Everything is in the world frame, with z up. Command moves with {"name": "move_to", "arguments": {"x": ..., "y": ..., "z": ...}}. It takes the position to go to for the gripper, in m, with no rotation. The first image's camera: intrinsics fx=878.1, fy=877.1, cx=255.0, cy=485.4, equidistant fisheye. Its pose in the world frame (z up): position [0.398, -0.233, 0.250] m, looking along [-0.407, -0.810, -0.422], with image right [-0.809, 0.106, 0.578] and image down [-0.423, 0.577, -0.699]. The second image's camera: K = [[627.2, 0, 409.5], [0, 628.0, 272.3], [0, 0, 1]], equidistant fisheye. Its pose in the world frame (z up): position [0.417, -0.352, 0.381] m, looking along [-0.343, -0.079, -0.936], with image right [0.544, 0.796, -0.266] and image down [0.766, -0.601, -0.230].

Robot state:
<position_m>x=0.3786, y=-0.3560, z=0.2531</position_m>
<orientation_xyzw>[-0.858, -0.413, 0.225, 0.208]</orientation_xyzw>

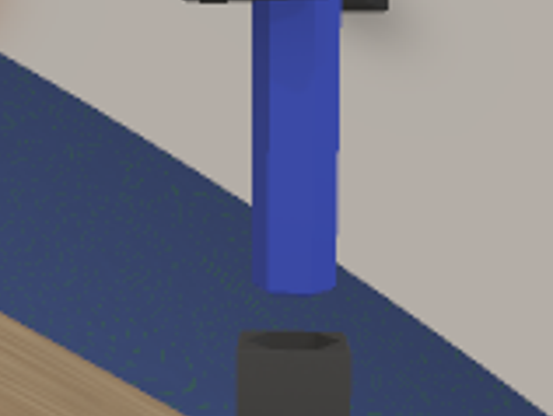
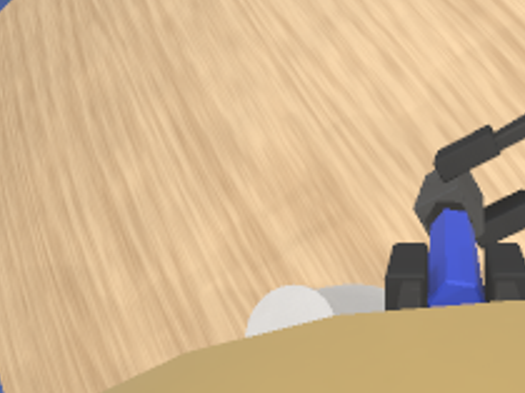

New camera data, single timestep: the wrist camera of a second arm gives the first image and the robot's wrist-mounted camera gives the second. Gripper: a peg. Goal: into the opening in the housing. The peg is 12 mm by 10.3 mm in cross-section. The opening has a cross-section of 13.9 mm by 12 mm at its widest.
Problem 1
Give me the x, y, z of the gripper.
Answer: x=0.3786, y=-0.3560, z=0.2531
